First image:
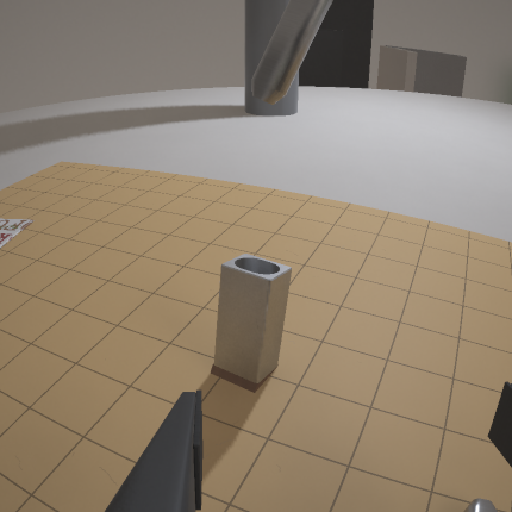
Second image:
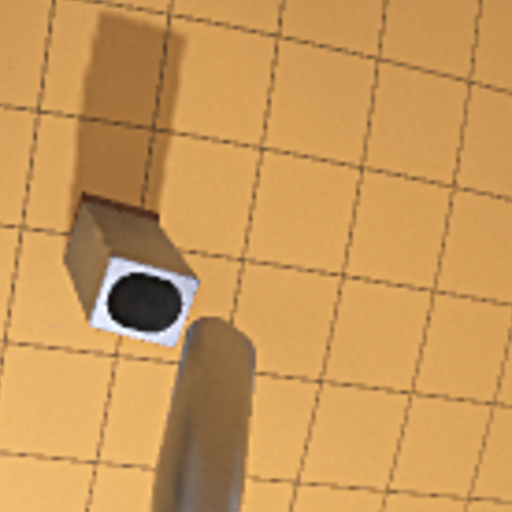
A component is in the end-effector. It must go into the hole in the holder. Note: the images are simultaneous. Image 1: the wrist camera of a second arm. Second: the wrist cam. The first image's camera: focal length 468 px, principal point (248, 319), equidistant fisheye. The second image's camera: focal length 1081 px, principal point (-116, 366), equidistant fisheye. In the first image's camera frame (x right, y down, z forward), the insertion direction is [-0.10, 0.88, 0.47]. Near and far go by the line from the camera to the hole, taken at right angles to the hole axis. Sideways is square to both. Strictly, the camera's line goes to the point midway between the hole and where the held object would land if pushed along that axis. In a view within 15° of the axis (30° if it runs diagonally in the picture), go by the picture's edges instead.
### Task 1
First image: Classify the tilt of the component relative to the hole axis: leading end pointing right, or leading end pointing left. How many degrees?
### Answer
Left, 18°

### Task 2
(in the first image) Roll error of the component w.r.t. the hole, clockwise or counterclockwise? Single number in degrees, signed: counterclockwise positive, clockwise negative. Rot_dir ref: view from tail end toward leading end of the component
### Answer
-15

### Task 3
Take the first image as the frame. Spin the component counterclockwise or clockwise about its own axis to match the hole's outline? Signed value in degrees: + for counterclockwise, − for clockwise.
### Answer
15

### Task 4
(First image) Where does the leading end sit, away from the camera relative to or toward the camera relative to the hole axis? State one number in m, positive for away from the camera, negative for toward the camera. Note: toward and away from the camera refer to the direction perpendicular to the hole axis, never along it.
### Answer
-0.015
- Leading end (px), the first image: (262, 100)
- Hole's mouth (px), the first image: (257, 265)
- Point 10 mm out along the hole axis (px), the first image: (260, 236)
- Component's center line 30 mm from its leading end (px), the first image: (310, 1)
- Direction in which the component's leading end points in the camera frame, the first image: [-0.41, 0.80, 0.45]
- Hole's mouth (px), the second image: (144, 303)
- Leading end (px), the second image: (221, 334)
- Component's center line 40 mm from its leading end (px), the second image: (198, 487)
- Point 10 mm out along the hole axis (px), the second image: (155, 322)
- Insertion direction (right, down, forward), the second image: [0.03, -0.41, 0.91]
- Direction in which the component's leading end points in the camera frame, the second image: [0.33, -0.46, 0.82]
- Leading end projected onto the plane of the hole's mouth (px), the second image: (148, 226)
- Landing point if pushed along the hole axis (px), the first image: (243, 282)
